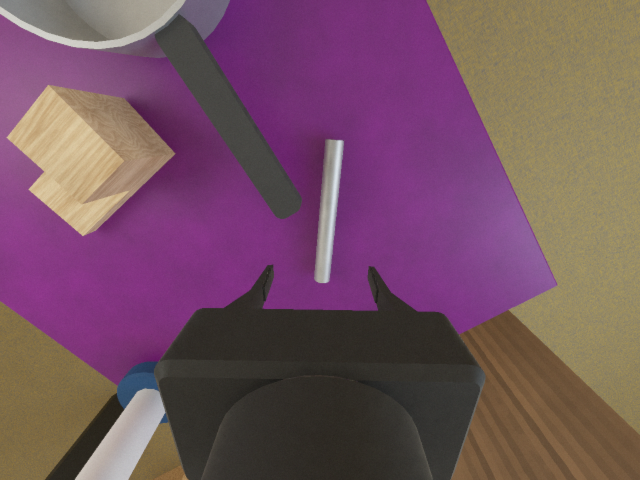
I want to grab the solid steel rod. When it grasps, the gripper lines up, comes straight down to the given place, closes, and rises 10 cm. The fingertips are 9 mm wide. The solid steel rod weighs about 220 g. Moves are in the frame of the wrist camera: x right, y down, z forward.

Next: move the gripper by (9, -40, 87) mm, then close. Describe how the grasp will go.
It's held firmly, and lifts cleanly.

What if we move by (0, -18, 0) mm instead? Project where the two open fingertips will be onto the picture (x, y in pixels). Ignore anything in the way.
(273, 242) and (367, 243)

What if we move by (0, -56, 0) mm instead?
(273, 182) and (367, 184)

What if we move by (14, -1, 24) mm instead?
(298, 265) and (380, 266)

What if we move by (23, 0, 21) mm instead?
(311, 267) and (394, 268)
